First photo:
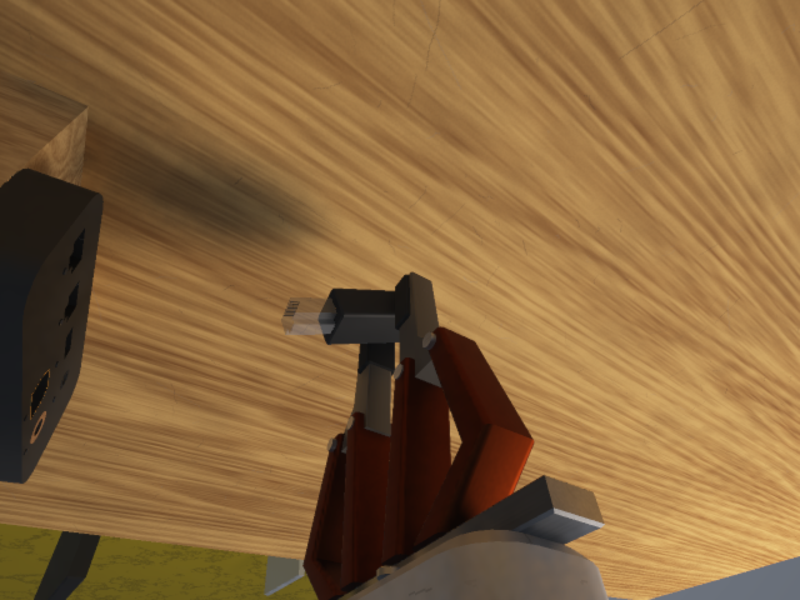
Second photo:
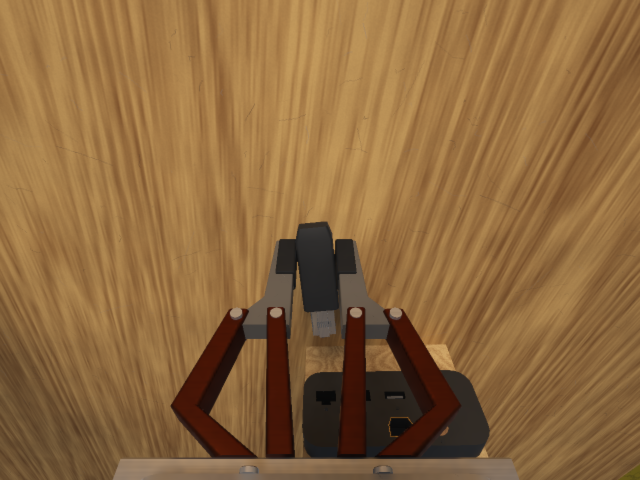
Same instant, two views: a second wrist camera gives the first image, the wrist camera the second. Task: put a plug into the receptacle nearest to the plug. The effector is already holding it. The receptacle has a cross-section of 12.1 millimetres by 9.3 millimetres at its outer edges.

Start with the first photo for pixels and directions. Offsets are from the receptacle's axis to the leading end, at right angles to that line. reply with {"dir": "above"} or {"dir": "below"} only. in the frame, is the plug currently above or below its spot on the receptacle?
{"dir": "below"}
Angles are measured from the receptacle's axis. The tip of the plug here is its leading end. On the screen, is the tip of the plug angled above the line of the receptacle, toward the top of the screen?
No
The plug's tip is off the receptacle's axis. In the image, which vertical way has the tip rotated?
Down
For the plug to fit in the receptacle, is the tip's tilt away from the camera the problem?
No
